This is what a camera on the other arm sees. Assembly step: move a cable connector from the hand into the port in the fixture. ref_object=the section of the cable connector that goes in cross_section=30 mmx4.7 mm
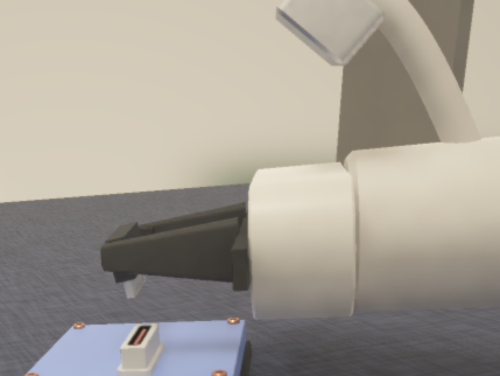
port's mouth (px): (140, 334)
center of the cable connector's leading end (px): (136, 289)
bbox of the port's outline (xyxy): [128, 325, 150, 345]
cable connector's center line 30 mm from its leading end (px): (121, 231)
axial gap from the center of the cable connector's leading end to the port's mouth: 12.3 mm
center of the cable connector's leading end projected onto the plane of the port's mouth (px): (139, 313)
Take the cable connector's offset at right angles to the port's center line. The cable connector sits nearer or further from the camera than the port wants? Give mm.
Further, 39.0 mm.
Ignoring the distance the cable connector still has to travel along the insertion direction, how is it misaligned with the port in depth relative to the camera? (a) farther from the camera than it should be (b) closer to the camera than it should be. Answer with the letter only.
a
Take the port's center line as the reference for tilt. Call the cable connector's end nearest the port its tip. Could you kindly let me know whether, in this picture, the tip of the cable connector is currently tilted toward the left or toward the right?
The tip is tilted toward the right.
